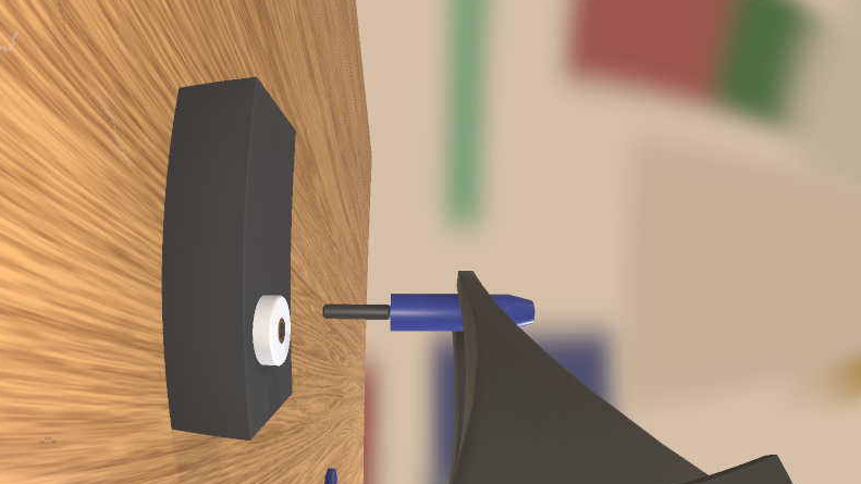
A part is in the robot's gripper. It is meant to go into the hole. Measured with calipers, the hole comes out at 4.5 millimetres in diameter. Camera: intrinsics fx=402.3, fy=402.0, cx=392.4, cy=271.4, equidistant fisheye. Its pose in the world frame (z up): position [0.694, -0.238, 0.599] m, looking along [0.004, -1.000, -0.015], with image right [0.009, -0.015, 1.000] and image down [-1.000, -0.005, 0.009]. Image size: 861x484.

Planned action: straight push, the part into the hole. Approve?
Not yet. Move the part 5 mm down in the image and 5 mm closer to the camera. Then push it straight in.
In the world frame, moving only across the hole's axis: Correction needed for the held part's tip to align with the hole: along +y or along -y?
+y
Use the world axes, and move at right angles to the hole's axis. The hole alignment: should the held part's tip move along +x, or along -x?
-x
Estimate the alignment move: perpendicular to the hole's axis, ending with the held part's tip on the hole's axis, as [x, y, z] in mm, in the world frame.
[-4.9, 5.4, 0.0]
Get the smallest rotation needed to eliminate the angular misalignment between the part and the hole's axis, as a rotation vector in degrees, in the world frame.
[0, 0, 0]
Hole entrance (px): (281, 330)
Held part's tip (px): (323, 311)
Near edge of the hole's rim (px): (279, 330)
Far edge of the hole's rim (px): (284, 330)
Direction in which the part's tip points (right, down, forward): [-1.00, -0.01, 0.01]
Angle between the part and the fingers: 90.0°
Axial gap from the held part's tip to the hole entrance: 10 mm
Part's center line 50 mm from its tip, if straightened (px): (508, 312)
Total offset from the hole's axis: 7 mm
